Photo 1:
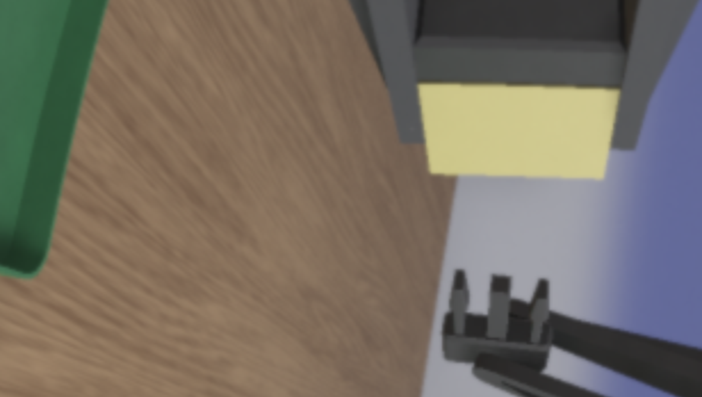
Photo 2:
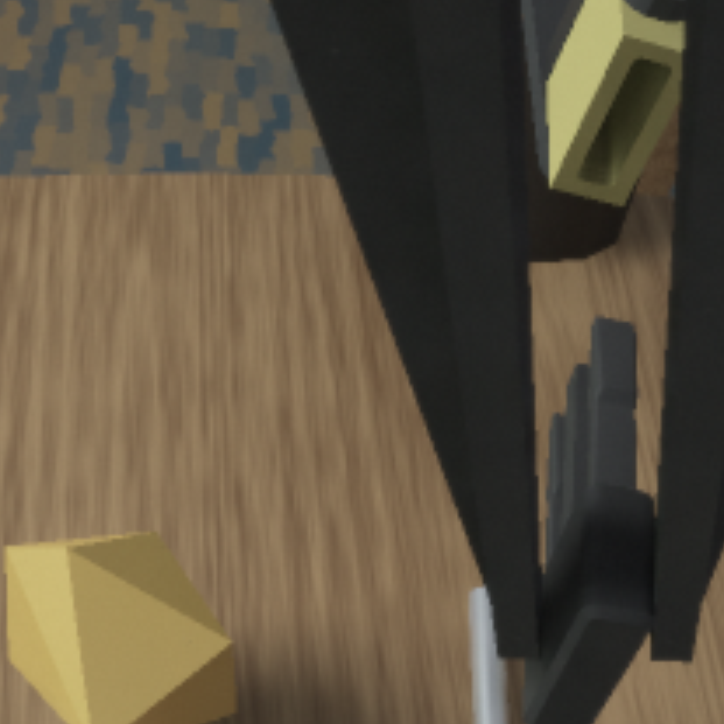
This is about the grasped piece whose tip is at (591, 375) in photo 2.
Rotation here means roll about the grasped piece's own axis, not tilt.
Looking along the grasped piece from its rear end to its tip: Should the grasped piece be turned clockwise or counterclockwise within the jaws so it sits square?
counterclockwise
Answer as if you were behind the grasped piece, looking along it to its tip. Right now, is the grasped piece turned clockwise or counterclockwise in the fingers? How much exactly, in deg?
16° clockwise
